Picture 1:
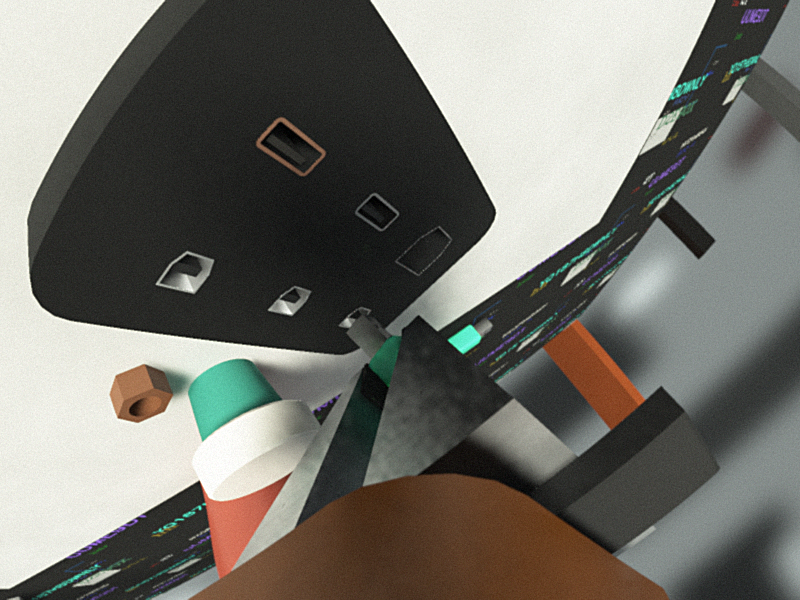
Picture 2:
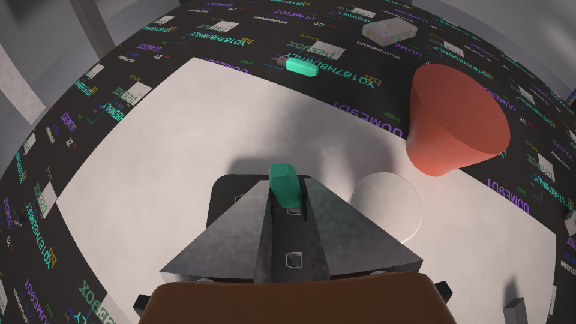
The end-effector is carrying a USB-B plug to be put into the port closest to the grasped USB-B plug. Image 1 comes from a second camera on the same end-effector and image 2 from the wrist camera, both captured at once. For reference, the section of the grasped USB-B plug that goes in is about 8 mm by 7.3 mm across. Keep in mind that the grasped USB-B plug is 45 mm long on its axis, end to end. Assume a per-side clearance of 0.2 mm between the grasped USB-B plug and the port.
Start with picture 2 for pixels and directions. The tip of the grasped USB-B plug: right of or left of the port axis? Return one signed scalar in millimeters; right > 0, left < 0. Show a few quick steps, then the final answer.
Tip at (294, 206), port at (294, 207)
Gap along the axis ≈ 2.3 mm
Pushed straight in, it lands at (294, 207)
Its miss has a component of 0.3 px right
Scale that way ≈ 1.66 px/mm
Offset = 0.3 / 1.66 = 0.2 mm
=> 0.2
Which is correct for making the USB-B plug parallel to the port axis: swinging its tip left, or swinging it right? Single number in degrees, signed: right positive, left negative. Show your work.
Tip at (294, 206)
30 mm back along its center line: (285, 185)
If it were straight, that would be at (294, 184)
The difference has a component of 9.4 px left
At about 2.09 px/mm, that's 9.4 / 2.09 = 4.5 mm
Its tail end leans asin(4.5 / 30) = 9° that way, so its tip points right
=> -9
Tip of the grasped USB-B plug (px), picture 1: (359, 324)
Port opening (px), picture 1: (356, 318)
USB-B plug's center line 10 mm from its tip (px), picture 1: (381, 345)
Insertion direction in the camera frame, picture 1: [-0.58, -0.73, 0.36]
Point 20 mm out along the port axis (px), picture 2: (294, 194)
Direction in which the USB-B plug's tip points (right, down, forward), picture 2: [0.17, 0.51, 0.84]
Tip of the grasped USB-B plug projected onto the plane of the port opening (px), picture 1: (355, 318)
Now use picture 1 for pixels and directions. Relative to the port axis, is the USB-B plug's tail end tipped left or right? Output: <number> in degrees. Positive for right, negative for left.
8
